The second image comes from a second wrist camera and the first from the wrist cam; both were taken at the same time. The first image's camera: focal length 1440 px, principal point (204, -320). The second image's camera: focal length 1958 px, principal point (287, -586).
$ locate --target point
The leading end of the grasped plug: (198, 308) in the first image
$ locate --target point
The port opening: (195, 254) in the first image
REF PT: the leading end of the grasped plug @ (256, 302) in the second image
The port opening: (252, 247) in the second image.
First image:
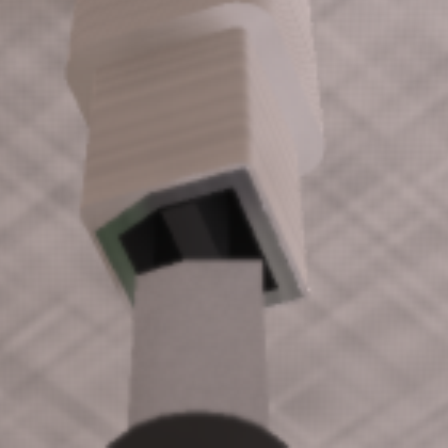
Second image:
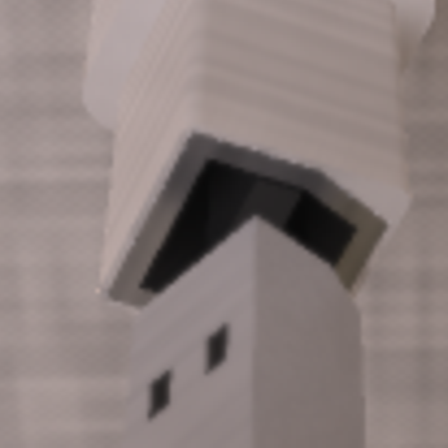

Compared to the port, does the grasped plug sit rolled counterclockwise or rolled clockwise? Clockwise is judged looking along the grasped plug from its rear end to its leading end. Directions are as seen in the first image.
clockwise

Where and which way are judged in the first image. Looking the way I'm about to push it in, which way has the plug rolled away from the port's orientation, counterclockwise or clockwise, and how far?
Clockwise, 20°.
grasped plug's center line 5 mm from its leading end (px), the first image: (198, 379)
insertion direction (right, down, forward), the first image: [0.00, -0.40, 0.92]
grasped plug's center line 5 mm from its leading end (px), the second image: (255, 399)
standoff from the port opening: 4 mm
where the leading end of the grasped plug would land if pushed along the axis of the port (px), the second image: (257, 238)
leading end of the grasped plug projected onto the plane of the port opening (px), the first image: (199, 261)

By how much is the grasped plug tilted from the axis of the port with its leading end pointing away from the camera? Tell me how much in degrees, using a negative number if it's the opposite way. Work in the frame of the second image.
0
